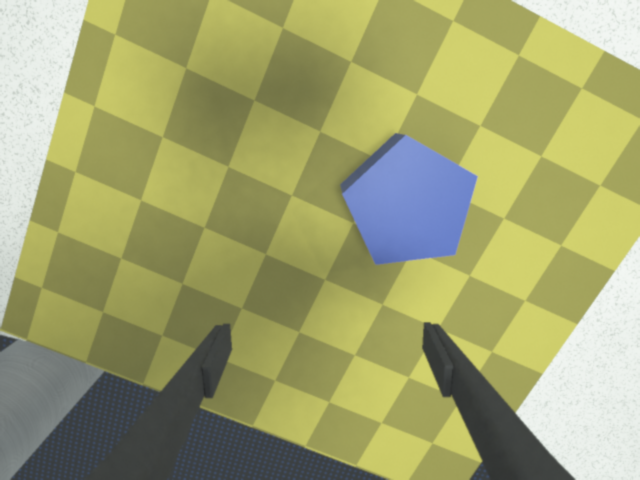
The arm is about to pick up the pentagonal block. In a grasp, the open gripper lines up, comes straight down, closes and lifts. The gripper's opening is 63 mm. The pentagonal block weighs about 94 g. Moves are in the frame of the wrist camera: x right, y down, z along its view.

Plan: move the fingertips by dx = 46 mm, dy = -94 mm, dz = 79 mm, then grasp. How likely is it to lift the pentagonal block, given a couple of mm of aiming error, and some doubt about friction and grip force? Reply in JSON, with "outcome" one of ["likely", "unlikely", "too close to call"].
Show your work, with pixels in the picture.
Open fingertips: (352, 120) and (474, 118)
Their height above the table: 22 mm
Way in: clear.
Between the pads: nothing. They close 3 mm to the side of it.
Answer: {"outcome": "unlikely"}

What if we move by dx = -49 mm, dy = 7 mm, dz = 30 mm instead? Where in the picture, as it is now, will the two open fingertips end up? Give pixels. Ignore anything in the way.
(126, 335) and (282, 334)

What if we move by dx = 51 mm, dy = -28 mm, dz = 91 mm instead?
(359, 246) and (475, 245)

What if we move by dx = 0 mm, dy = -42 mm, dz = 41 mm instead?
(251, 215) and (398, 214)

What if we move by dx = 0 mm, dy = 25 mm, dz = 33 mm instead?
(248, 377) and (402, 377)
